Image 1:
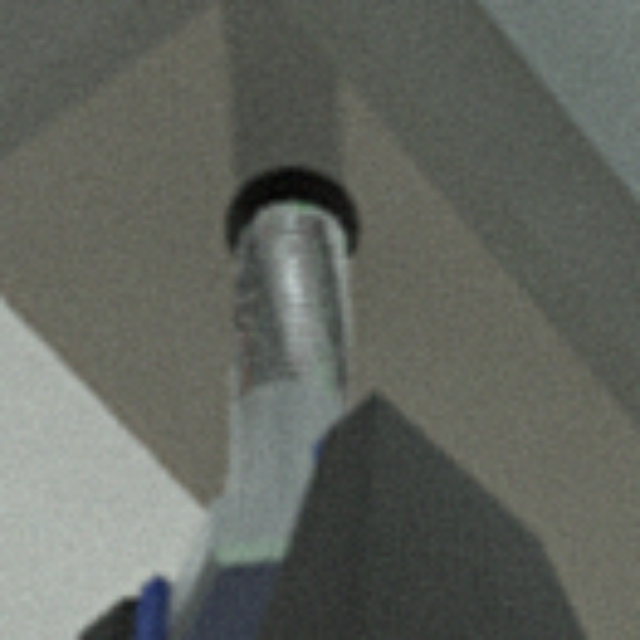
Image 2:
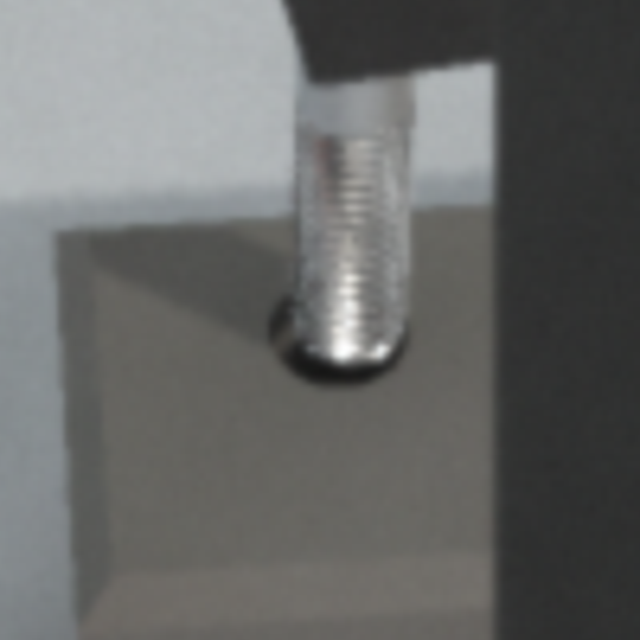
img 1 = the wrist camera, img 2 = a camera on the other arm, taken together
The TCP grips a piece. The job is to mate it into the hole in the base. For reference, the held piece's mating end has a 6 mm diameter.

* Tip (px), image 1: [293, 250]
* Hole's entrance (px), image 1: [292, 227]
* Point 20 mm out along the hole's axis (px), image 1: [290, 422]
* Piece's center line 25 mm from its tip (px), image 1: [289, 506]
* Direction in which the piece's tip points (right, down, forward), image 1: [0.00, -0.58, 0.81]
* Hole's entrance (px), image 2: [338, 331]
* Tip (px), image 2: [349, 319]
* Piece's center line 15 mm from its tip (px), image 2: [353, 134]
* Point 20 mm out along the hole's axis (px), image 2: [343, 81]
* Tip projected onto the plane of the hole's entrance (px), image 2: [348, 335]
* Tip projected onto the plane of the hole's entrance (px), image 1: [293, 237]

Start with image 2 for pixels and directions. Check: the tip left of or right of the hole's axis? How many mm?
Right, 0.5 mm
